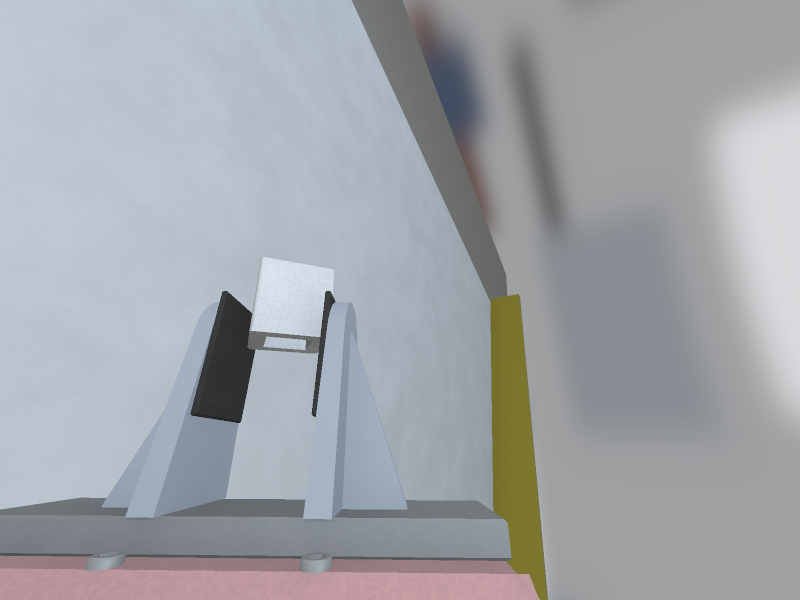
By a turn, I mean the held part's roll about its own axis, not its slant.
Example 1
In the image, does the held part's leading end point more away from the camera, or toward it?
away
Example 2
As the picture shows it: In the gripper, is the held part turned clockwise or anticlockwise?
clockwise
